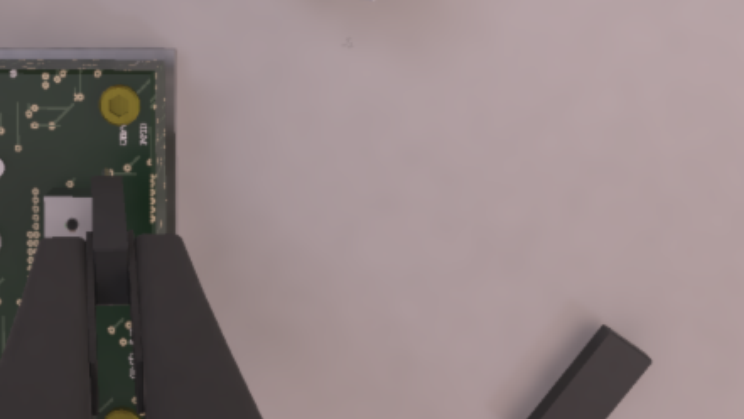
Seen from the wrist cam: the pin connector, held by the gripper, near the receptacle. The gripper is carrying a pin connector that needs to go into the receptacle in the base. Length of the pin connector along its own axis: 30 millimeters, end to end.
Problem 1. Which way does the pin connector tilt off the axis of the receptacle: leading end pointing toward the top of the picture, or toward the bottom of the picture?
Up
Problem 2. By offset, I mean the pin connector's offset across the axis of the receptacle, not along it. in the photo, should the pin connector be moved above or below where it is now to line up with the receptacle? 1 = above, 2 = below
2
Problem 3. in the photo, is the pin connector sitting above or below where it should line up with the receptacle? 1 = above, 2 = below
1
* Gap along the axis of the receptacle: 2.1 mm
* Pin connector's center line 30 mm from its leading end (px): [111, 276]
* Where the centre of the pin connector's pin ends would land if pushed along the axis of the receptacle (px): [108, 180]
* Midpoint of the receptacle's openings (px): [72, 236]
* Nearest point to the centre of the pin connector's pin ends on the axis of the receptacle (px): [70, 239]
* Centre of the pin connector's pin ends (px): [106, 183]
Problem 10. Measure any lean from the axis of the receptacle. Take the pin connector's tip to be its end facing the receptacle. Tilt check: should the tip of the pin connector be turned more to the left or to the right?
right
